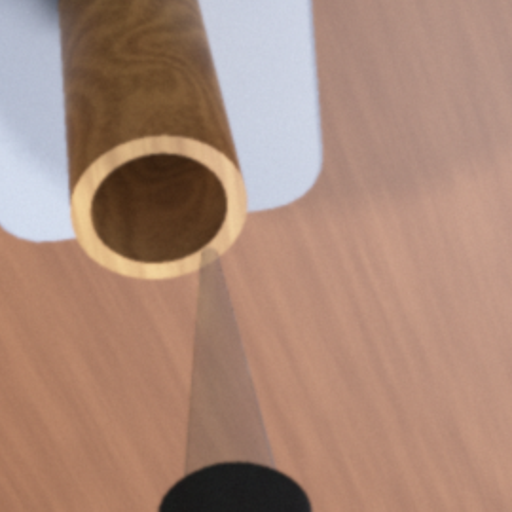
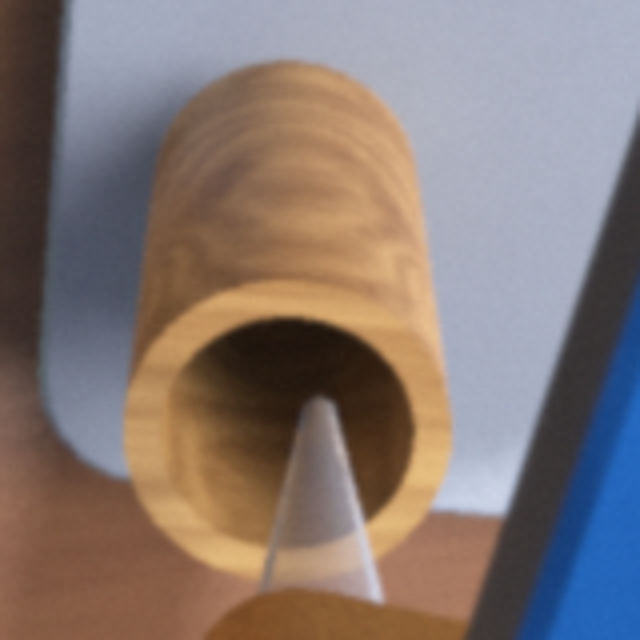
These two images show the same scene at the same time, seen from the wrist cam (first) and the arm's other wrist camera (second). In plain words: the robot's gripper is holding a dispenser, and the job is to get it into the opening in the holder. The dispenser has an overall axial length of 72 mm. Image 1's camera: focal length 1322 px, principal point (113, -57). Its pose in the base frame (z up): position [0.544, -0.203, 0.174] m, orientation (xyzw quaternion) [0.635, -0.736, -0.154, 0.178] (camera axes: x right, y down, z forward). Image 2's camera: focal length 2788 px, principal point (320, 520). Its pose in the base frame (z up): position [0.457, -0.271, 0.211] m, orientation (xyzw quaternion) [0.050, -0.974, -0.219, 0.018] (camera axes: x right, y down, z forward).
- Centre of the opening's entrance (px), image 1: (159, 209)
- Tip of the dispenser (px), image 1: (209, 253)
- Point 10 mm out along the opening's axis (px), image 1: (168, 269)
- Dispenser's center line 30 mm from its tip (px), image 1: (231, 480)
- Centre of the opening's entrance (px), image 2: (287, 435)
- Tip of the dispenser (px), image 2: (318, 412)
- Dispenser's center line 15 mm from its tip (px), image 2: (318, 540)
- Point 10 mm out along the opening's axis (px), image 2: (288, 505)
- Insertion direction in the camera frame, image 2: [-0.01, -0.43, 0.90]
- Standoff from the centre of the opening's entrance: 7.0 mm
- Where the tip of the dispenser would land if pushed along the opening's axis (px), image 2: (317, 366)
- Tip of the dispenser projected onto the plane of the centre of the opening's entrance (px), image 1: (201, 212)
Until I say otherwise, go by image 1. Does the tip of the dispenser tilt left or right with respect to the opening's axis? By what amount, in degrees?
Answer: Right, 4°
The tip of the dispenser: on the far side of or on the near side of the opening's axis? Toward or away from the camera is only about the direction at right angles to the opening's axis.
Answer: Far side
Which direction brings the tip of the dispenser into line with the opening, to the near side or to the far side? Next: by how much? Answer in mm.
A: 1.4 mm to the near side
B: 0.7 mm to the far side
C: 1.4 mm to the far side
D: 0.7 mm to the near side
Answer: A
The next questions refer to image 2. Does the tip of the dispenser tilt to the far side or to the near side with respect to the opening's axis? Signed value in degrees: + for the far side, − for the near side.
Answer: -4
